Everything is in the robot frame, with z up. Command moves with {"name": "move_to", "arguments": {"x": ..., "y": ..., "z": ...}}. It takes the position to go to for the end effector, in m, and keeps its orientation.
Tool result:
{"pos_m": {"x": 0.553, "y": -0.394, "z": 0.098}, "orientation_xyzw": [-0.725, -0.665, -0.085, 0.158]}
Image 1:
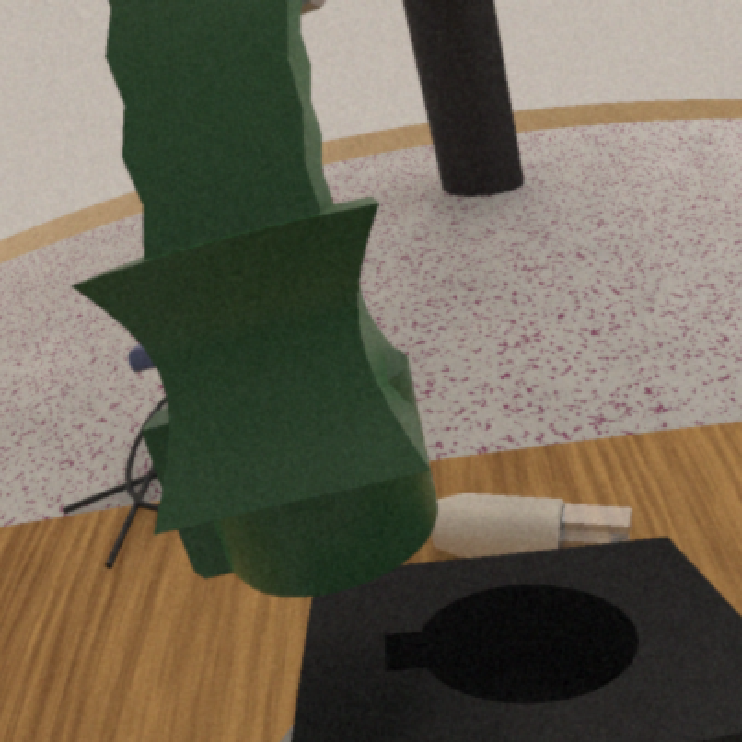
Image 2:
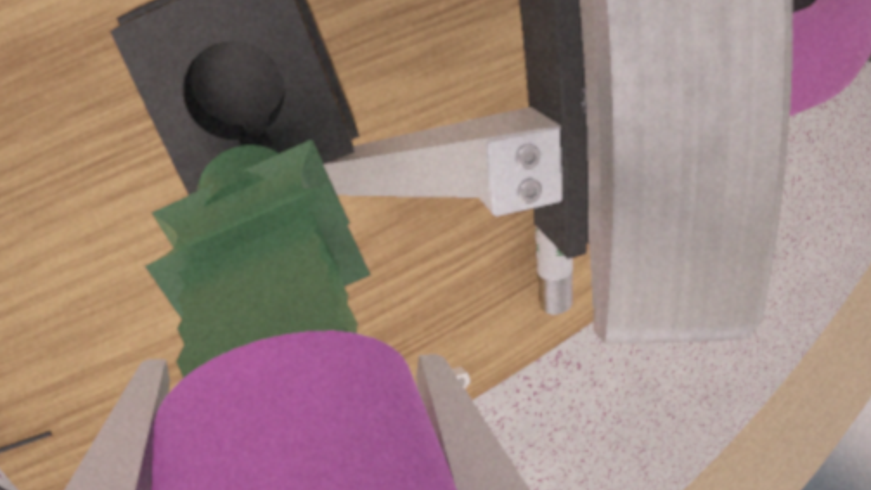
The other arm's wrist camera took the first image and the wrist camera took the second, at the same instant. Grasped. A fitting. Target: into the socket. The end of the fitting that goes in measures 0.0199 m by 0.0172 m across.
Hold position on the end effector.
{"name": "move_to", "arguments": {"x": 0.553, "y": -0.394, "z": 0.098}}
